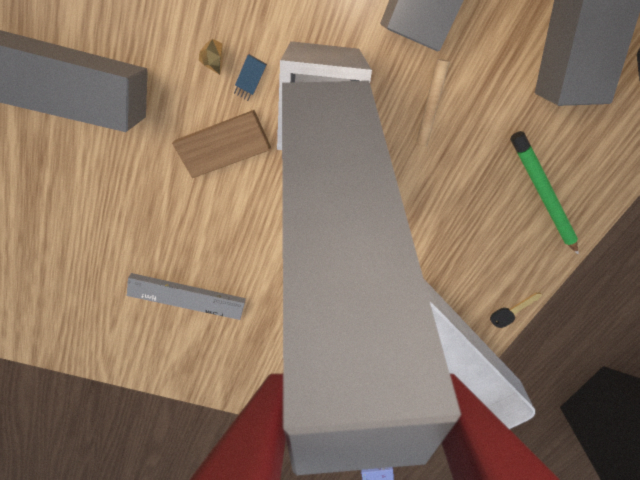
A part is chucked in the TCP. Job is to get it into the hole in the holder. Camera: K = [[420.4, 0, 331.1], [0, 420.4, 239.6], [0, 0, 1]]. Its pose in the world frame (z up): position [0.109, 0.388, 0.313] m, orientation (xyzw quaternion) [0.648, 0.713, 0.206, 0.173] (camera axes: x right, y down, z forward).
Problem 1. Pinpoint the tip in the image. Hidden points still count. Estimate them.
[325, 118]
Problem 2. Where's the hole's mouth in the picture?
[322, 111]
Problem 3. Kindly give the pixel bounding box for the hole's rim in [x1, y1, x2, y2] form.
[287, 72, 359, 146]
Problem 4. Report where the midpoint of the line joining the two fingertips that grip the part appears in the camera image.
[361, 395]
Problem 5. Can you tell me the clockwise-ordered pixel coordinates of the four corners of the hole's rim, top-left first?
[290, 72], [359, 80], [351, 146], [287, 140]
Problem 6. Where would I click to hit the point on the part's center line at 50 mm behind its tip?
[335, 196]
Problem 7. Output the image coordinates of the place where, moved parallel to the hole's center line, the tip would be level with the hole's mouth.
[324, 96]
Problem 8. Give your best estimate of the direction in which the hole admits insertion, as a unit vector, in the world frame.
[0.00, 0.00, -1.00]
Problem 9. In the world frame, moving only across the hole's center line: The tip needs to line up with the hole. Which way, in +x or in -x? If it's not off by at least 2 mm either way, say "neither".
+x
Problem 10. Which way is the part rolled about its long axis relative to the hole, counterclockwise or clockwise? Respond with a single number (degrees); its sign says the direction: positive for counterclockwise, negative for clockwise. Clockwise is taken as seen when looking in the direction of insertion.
+5.7
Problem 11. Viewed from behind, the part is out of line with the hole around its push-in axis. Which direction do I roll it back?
Clockwise
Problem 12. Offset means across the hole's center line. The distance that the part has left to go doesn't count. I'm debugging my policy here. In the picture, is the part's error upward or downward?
Upward
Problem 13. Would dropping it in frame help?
Yes
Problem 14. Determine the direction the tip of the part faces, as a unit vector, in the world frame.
[-0.30, -0.09, -0.95]
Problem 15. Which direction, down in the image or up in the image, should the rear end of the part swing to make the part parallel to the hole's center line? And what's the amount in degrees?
up, 17.7°
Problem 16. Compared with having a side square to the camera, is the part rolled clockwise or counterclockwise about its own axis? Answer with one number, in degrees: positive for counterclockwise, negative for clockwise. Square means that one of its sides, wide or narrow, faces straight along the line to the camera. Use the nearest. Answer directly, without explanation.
-6.5
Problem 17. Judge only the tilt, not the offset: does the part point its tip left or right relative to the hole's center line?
left
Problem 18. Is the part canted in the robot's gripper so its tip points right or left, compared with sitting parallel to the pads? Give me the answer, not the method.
left
